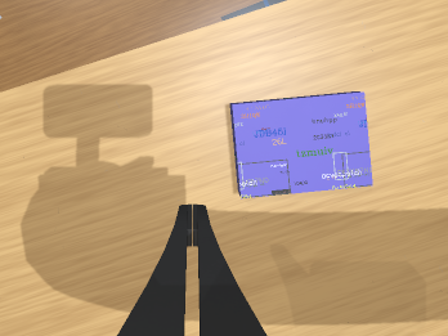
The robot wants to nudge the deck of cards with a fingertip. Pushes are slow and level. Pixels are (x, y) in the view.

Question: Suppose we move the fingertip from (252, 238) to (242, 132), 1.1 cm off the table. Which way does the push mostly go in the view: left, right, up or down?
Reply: up

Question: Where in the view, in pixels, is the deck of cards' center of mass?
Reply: (299, 143)

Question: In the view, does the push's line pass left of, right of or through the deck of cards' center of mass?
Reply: Left of it

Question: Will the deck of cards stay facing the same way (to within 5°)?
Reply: No
